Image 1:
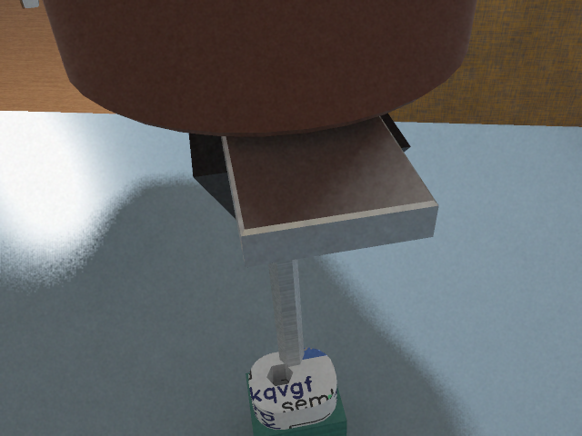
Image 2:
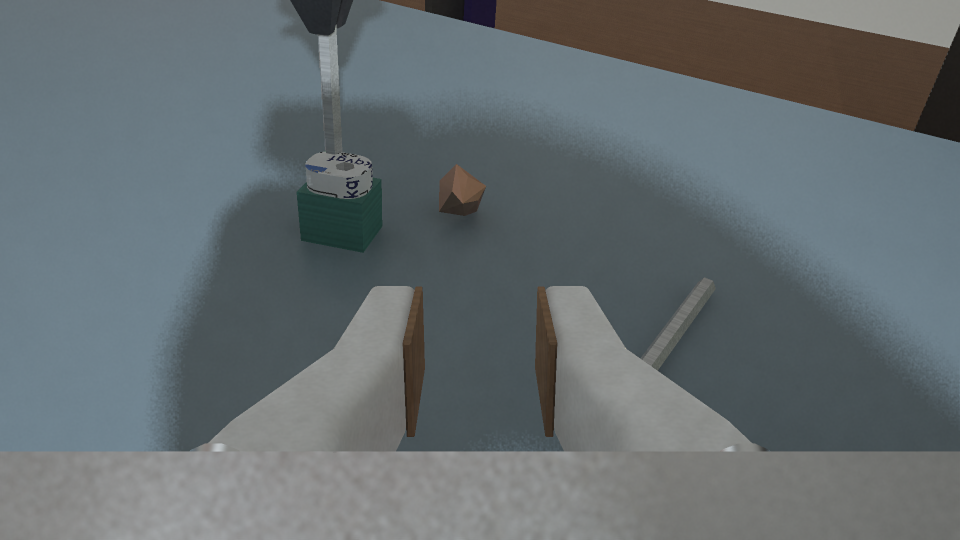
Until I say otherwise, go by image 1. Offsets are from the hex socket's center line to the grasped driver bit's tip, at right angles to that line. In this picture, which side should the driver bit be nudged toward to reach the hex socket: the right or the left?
It should be nudged toward the left.

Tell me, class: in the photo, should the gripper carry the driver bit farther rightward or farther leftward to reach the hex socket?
It should carry it farther leftward.

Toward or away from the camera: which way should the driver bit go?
Toward the camera

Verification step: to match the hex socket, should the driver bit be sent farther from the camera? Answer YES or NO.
NO
